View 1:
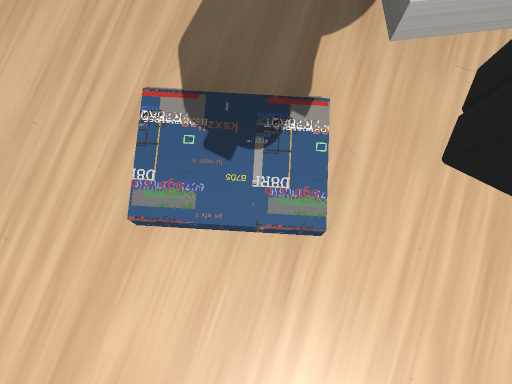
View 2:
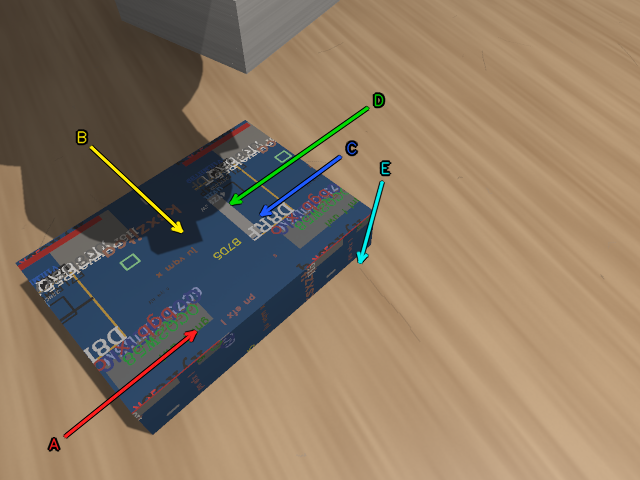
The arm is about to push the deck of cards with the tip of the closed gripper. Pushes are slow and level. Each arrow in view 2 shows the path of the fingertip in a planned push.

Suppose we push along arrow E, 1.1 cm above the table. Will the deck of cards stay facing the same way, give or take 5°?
No
